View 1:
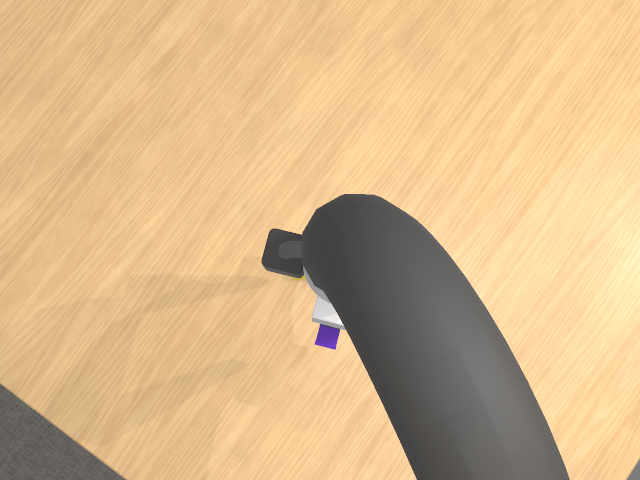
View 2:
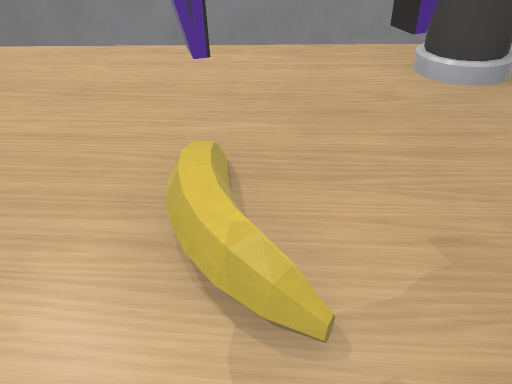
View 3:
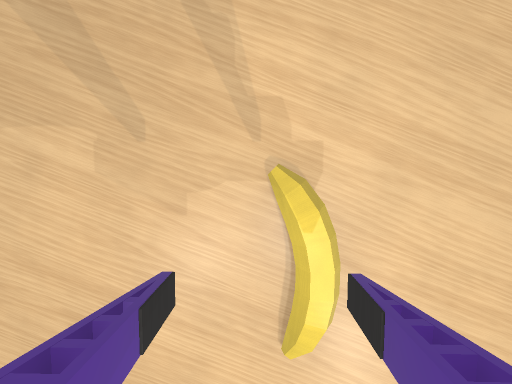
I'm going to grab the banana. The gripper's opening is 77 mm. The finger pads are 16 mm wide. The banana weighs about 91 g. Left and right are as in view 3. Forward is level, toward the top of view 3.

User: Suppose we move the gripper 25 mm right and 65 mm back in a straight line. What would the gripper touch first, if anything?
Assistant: Nothing
